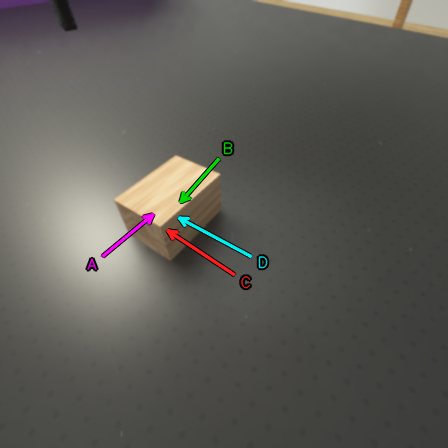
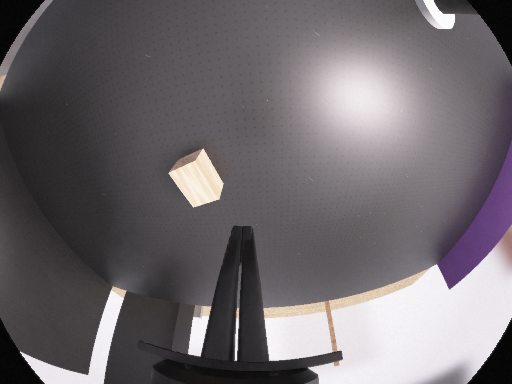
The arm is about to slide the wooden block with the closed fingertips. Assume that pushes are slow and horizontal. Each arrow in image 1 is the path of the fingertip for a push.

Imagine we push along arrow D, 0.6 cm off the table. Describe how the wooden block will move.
It slides along with almost no turn.
